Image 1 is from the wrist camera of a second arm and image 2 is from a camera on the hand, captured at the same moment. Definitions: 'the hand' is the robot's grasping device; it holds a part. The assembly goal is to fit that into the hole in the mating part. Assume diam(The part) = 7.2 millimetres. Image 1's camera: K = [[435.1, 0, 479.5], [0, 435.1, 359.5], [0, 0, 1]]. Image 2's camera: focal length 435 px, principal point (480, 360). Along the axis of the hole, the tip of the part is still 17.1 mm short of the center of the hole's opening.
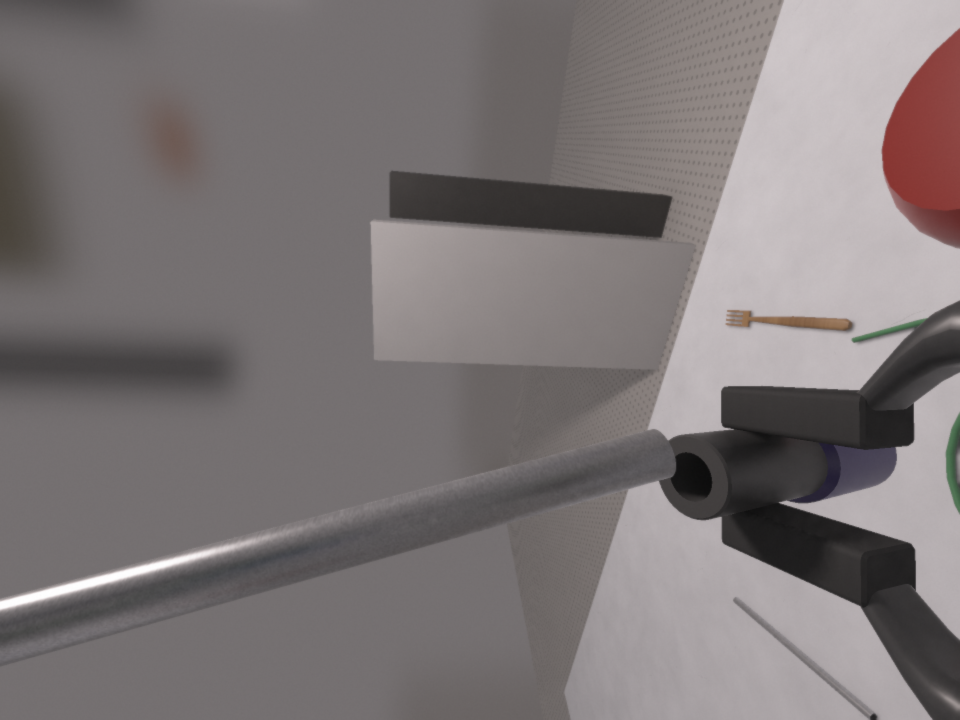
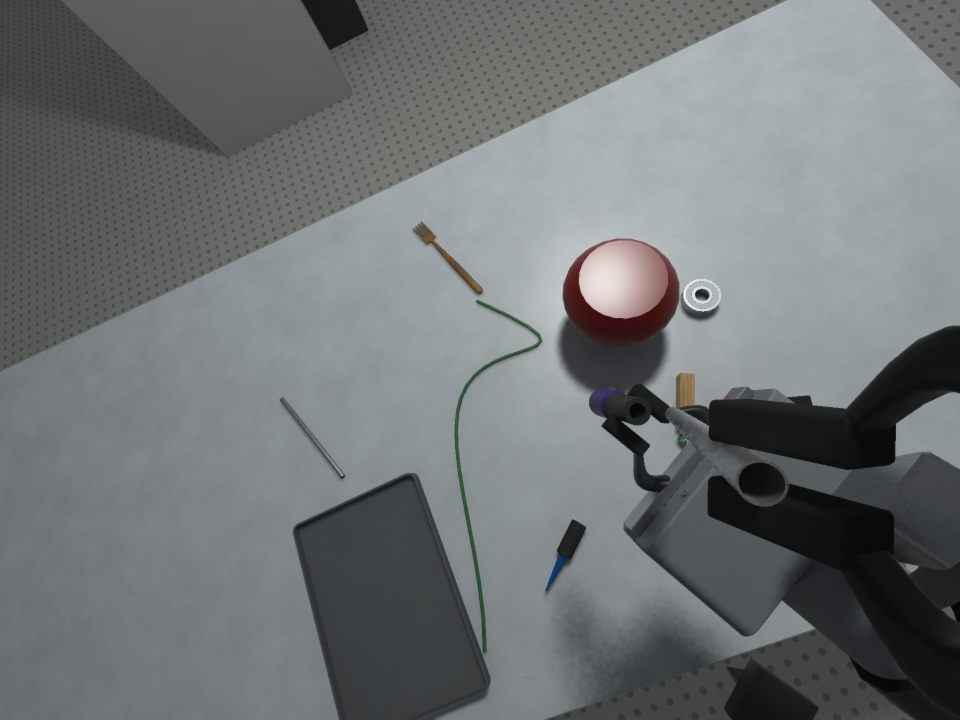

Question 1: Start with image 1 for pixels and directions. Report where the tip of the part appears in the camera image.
(660, 453)
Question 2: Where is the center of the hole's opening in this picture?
(689, 476)
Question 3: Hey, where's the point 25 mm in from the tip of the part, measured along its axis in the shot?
(497, 497)
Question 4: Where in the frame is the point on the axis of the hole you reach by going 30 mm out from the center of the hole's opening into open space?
(556, 499)
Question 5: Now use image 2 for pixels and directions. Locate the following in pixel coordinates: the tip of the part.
(673, 414)
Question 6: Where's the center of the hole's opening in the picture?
(637, 411)
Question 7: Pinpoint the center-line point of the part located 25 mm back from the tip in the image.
(678, 418)
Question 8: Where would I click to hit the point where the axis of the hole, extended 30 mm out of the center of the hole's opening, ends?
(663, 417)
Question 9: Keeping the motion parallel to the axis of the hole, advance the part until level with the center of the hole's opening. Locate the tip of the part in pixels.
(657, 410)
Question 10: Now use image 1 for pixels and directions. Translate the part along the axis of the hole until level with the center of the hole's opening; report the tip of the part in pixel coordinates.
(732, 443)
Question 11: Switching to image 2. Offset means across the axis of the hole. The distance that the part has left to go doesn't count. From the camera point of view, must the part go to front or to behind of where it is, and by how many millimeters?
To front, 10.4 mm
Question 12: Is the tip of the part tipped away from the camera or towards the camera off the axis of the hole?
Away
